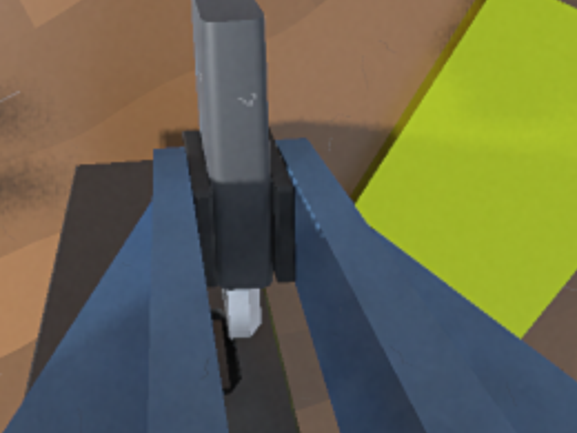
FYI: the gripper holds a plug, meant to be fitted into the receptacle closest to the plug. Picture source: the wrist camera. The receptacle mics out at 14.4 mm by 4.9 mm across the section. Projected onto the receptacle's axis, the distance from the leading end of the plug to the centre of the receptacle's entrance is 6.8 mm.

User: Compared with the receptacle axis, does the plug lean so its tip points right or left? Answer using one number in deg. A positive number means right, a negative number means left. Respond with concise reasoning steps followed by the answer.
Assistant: Tip at (238, 297)
30 mm back along its center line: (229, 113)
If it were straight, that would be at (226, 113)
The difference has a component of 2.9 px right
At about 7.68 px/mm, that's 2.9 / 7.68 = 0.4 mm
Its rear end leans asin(0.4 / 30) = 1° that way, so its tip points left
Final answer: -1
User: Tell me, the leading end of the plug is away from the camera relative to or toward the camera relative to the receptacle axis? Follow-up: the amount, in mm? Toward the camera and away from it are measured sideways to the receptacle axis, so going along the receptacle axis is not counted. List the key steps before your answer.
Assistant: Tip at (238, 297), receptacle at (220, 347)
Gap along the axis ≈ 6.8 mm
Pushed straight in, it lands at (241, 334)
Its miss has a component of 13.7 px away from the camera
Scale that way ≈ 5.84 px/mm
Offset = 13.7 / 5.84 = 2.3 mm
Final answer: Away, 2.3 mm
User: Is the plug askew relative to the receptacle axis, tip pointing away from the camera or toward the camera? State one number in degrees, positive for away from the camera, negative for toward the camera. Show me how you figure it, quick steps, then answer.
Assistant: Tip at (238, 297)
30 mm back along its center line: (229, 113)
If it were straight, that would be at (226, 113)
The difference has a component of 0.2 px away from the camera
At about 3.74 px/mm, that's 0.2 / 3.74 = 0.1 mm
Its rear end leans asin(0.1 / 30) = 0° that way
Final answer: 0
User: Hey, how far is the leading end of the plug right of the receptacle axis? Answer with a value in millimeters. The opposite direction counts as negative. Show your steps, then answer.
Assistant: Tip at (238, 297), receptacle at (220, 347)
Gap along the axis ≈ 6.8 mm
Pushed straight in, it lands at (241, 334)
Its miss has a component of 21.7 px right
Scale that way ≈ 6.83 px/mm
Offset = 21.7 / 6.83 = 3.2 mm
Final answer: +3.2
